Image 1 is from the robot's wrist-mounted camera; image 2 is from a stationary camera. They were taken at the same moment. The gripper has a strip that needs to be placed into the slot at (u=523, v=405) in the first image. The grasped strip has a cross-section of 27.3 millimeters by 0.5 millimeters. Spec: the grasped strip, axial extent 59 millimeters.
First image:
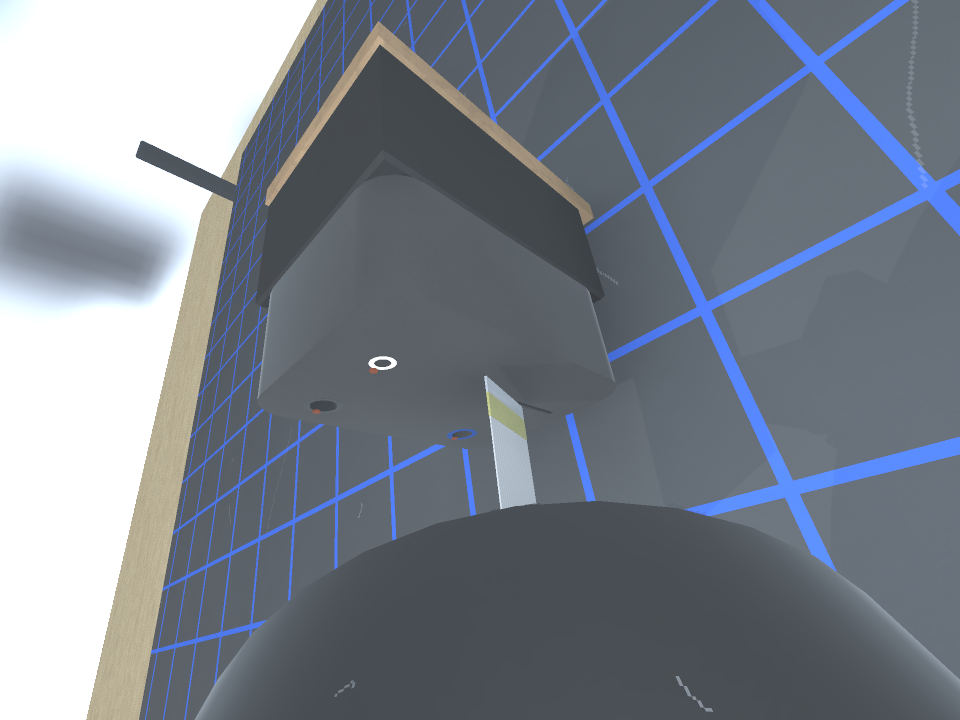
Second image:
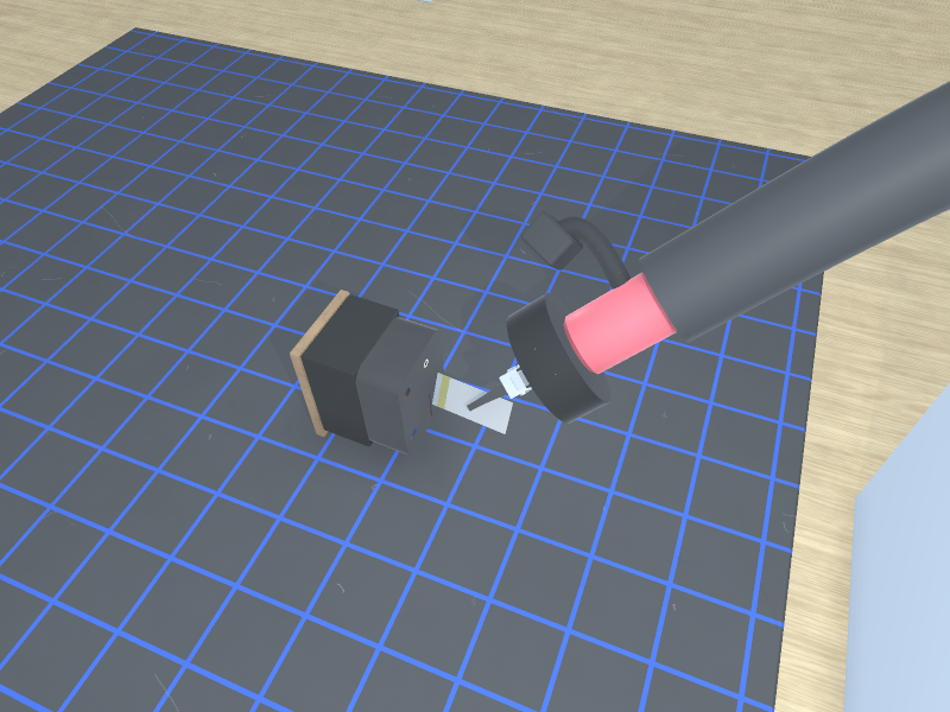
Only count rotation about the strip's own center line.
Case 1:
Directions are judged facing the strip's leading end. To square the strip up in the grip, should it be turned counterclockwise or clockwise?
counterclockwise
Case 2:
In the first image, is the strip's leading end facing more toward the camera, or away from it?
away
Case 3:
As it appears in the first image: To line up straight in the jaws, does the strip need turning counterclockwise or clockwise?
clockwise
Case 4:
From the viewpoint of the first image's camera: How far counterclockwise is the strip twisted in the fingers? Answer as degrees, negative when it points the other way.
17.8
